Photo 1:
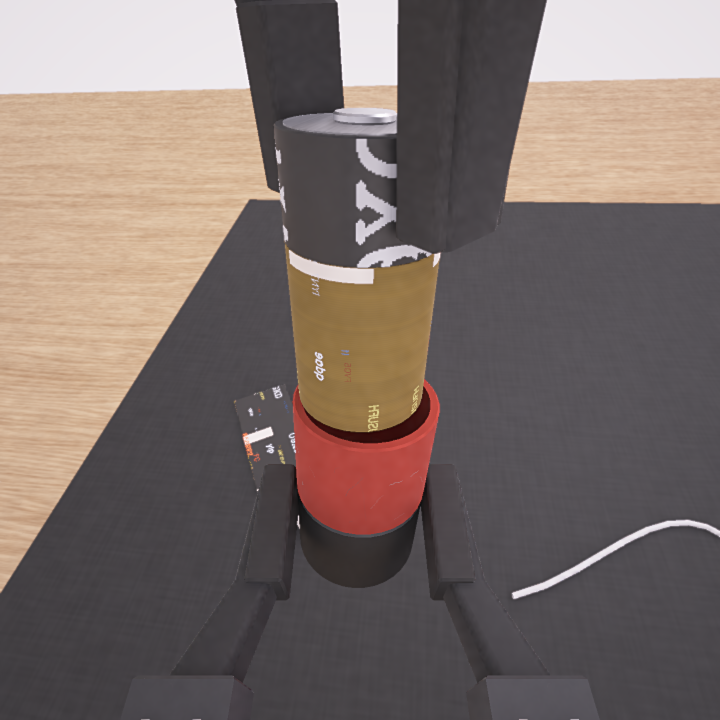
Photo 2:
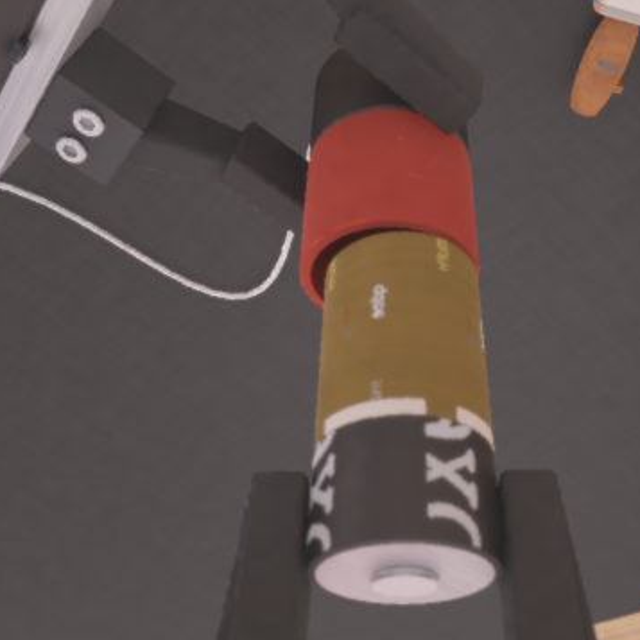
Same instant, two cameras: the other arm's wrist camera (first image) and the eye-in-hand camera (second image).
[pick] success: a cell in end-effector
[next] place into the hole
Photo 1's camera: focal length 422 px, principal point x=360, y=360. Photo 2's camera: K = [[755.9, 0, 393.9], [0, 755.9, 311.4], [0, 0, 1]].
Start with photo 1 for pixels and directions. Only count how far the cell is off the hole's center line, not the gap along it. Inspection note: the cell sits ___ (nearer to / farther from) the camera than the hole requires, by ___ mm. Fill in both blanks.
Farther from, 2 mm
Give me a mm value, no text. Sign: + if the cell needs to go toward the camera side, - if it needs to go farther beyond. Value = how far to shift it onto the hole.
2
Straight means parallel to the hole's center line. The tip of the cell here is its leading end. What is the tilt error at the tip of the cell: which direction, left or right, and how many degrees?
Right, 2°
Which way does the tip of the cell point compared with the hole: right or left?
Right
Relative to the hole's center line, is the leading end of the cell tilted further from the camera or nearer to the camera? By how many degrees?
2° further
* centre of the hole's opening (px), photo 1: x=366, y=397
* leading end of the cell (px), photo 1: x=360, y=389
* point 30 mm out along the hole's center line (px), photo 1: x=376, y=260
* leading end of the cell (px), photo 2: x=401, y=282
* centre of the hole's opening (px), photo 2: x=389, y=278
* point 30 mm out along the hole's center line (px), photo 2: x=389, y=439
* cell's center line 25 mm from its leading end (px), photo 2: x=403, y=409
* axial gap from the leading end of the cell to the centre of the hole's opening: 1 mm
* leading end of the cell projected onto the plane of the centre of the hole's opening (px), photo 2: x=401, y=279
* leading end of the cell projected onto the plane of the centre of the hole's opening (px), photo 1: x=360, y=391
